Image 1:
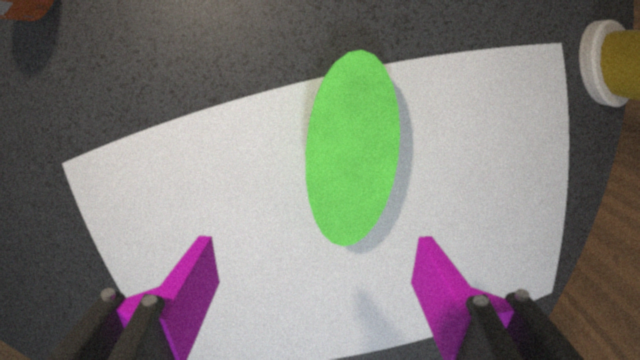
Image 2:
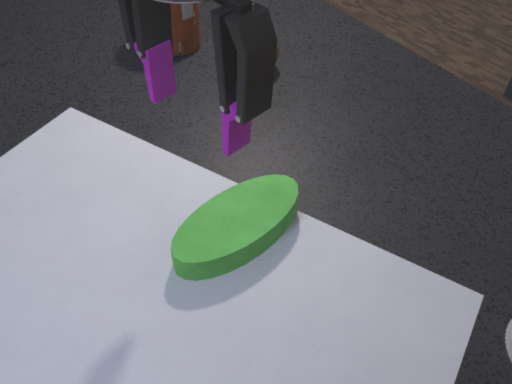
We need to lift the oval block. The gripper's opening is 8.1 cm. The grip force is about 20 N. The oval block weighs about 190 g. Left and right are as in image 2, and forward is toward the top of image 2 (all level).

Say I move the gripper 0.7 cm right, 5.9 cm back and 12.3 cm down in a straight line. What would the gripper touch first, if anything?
The oval block
